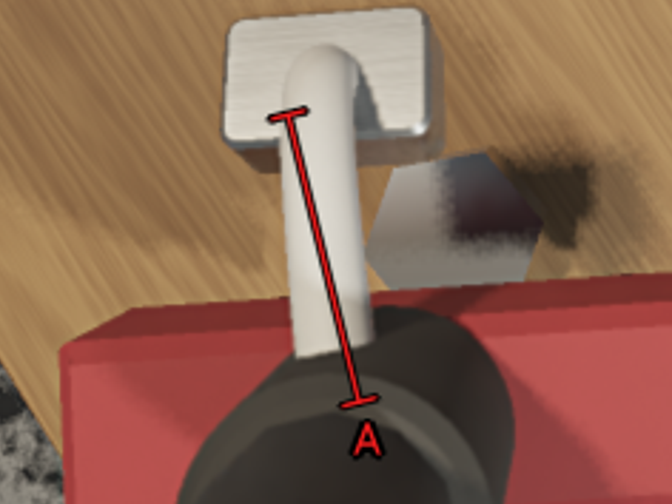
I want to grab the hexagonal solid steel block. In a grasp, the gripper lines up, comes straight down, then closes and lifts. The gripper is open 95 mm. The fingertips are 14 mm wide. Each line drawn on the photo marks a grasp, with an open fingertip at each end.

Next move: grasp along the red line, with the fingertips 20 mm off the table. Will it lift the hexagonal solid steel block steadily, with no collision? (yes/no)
no
